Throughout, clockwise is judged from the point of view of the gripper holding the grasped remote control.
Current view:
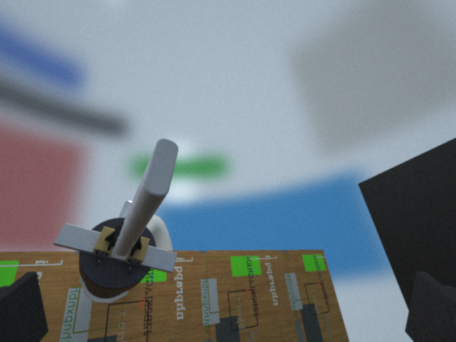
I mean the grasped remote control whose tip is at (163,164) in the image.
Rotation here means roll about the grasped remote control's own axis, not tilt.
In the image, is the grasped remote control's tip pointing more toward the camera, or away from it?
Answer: toward
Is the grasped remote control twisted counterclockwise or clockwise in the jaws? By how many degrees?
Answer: clockwise, 4°
